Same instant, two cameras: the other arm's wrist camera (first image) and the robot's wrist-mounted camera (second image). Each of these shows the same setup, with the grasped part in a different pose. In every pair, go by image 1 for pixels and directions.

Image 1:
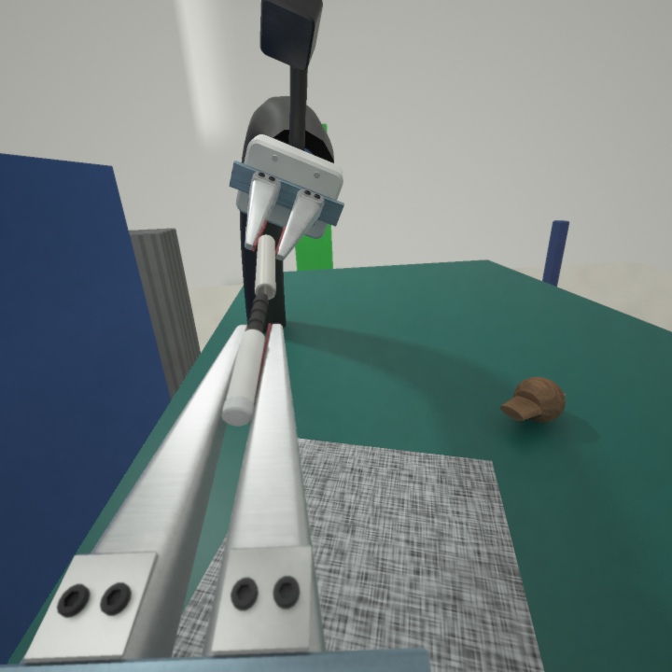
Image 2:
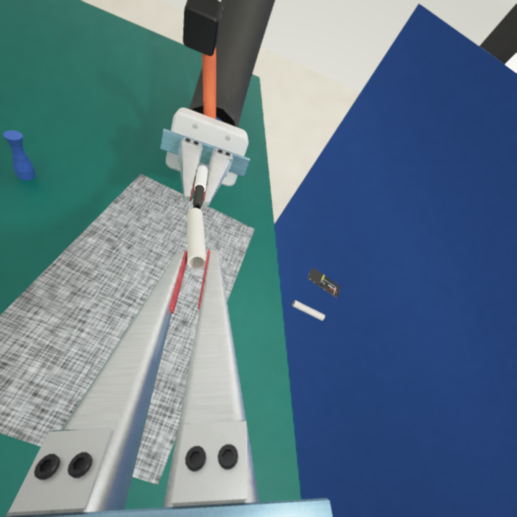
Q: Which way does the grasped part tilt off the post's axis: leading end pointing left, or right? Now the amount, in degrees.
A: Right, 5 deg
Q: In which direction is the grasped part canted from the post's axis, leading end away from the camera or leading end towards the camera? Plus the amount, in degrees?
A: Away, 1 deg
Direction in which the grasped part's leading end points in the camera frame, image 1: [0.14, 0.64, -0.76]

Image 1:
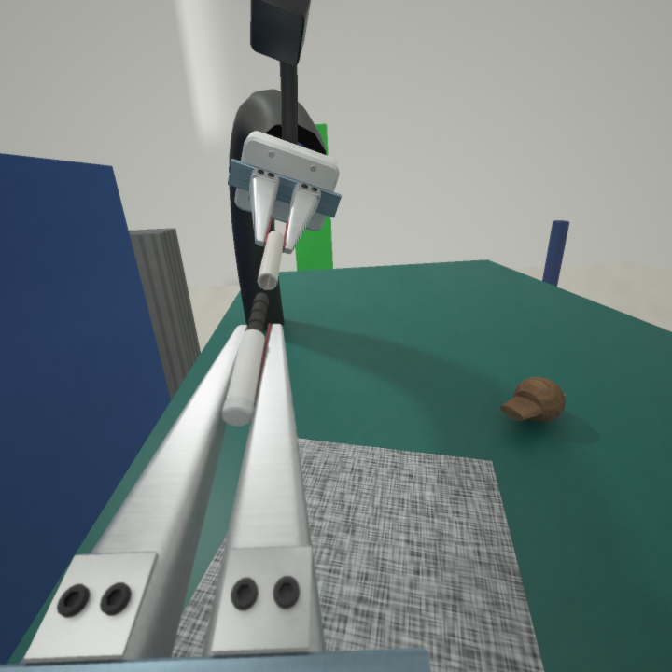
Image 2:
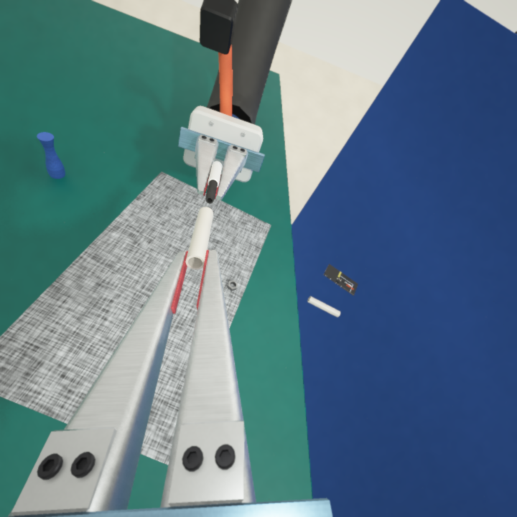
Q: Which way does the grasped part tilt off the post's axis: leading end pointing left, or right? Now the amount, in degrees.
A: 0 deg
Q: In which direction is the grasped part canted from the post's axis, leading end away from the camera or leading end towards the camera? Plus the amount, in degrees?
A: 0 deg
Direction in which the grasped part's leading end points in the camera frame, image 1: [0.05, 0.62, -0.79]

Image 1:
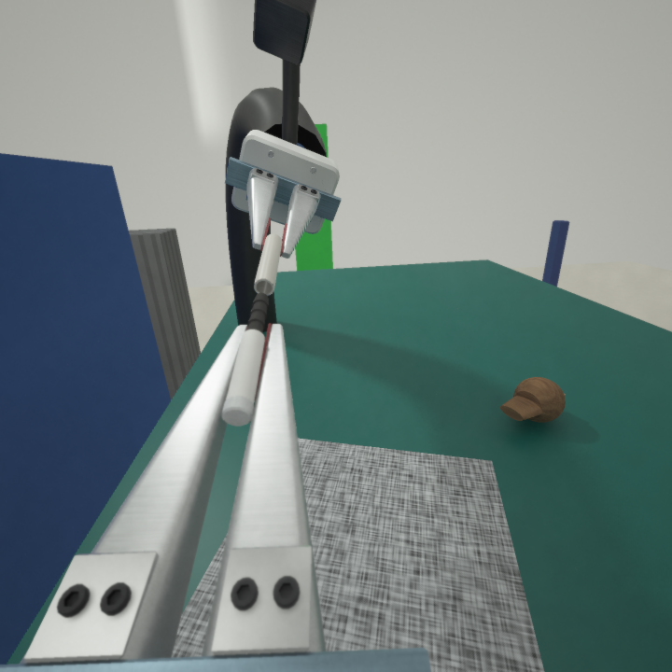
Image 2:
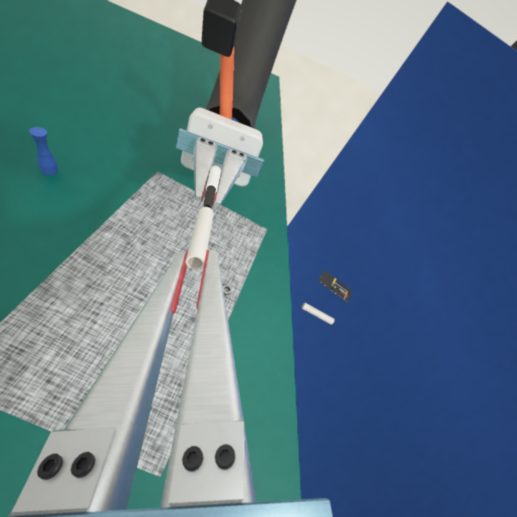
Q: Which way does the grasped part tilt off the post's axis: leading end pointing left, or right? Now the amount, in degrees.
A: 0 deg
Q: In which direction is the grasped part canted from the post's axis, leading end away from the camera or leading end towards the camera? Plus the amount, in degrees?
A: 0 deg
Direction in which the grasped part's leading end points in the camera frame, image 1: [0.05, 0.62, -0.79]
